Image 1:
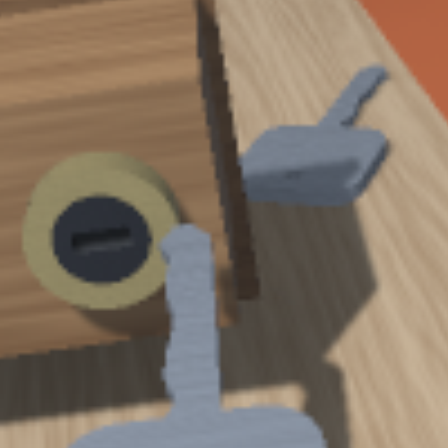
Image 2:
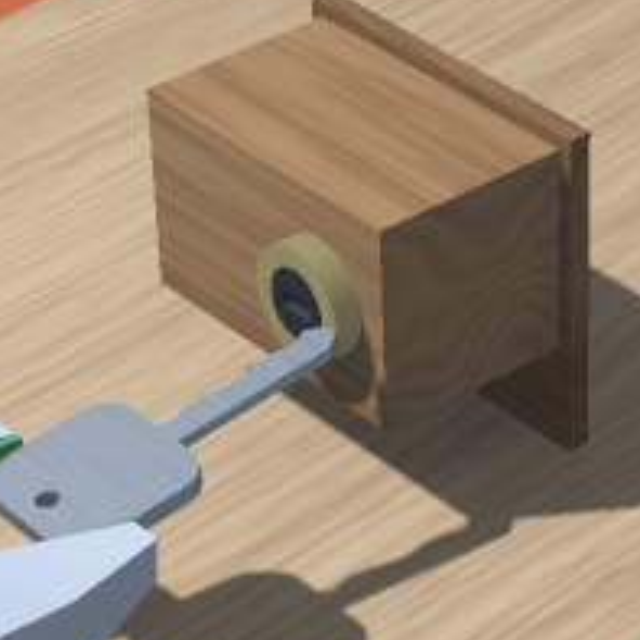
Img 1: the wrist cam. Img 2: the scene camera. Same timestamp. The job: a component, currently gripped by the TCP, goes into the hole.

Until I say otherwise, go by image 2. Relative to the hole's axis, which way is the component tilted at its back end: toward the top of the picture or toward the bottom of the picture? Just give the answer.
down

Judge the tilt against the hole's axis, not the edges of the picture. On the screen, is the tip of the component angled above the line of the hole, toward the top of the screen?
Yes

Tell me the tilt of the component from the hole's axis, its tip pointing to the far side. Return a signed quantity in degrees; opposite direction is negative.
-5

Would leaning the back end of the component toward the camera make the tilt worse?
No

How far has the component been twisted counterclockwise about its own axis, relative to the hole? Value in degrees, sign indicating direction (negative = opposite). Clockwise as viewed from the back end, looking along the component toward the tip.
0

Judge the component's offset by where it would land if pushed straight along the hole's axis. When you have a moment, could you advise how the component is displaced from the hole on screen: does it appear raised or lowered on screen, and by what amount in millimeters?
Lowered, 6.6 mm

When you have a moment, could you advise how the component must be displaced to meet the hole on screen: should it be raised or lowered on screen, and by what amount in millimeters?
Raised, 6.6 mm

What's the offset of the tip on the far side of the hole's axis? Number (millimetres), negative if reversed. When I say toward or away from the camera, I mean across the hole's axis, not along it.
-8.6

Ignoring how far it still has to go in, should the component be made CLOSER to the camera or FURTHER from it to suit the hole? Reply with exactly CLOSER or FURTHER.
FURTHER
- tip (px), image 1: (184,232)
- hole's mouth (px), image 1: (101,240)
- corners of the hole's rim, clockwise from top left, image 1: (70,234), (128,226), (132,245), (74,254)
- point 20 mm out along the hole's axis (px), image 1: (91,327)
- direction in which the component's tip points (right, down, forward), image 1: [-0.01, -0.44, 0.90]
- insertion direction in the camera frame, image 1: [0.00, -0.32, 0.95]
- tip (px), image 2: (332,335)
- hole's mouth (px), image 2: (296,305)
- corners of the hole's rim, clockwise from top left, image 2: (280,288), (310,307), (311,322), (281,303)
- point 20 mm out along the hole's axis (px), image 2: (195,351)
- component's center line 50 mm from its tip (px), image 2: (76,491)
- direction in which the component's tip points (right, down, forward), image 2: [0.78, -0.51, 0.37]
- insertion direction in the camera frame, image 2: [0.79, -0.41, 0.46]
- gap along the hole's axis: 1.3 mm
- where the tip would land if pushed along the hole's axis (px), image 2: (338,332)
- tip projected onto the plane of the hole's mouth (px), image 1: (184,227)

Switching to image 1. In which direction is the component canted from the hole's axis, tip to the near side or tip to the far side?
near side

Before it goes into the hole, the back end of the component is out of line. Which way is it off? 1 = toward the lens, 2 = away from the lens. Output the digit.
2
